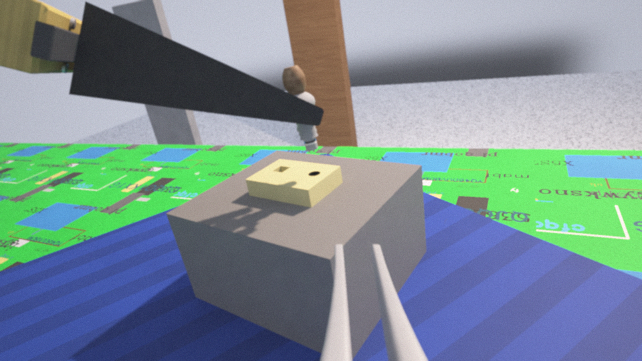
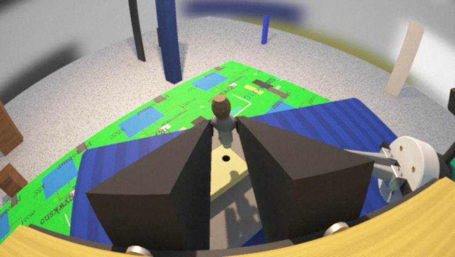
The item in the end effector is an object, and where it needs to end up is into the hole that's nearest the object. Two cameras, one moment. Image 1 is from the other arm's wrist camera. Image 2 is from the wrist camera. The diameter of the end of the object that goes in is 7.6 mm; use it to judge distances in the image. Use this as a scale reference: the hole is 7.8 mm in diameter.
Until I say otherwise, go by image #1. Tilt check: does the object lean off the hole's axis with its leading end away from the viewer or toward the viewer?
toward
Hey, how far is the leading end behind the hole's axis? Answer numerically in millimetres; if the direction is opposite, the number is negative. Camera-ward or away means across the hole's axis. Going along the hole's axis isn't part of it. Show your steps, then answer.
Image #1: leading end at (312, 149), hole at (314, 173)
Image #2: leading end at (227, 145), hole at (226, 158)
Let g be the gap along the axis, d the offset away from image #1's camera, and s the offset to the right in image #1
s ≈ 1.3 mm
In image #1 it looks 14.8 mm out along the axis: 0.92 g + 0.39 d = 14.8
In image #2 it looks 0.6 mm across the axis (right is positive): -0.99 d + 0.16 s = 0.6
Solving: g = 16.3 mm, d = -0.4 mm
Final answer: -0.4
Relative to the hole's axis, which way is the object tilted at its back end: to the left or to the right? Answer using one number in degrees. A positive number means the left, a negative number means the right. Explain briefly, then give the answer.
Leading end at (312, 149)
50 mm back along its center line: (290, 67)
If it were straight, that would be at (297, 66)
The difference has a component of 7.4 px to the left
At about 1.76 px/mm, that's 7.4 / 1.76 = 4.2 mm
Its back end leans asin(4.2 / 50) = 5° that way, so its leading end points to the right
Final answer: 5
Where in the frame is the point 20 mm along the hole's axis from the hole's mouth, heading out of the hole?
(309, 143)
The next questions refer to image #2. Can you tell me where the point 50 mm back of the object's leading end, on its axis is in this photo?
(219, 98)
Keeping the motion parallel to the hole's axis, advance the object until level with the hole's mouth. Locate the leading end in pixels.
(226, 157)
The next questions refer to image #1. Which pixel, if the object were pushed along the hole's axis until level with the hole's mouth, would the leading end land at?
(316, 173)
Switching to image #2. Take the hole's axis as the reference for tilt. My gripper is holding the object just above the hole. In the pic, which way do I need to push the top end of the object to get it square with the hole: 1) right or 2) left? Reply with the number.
1
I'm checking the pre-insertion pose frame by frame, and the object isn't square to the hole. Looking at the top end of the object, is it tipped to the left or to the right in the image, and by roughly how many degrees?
To the left, about 7°
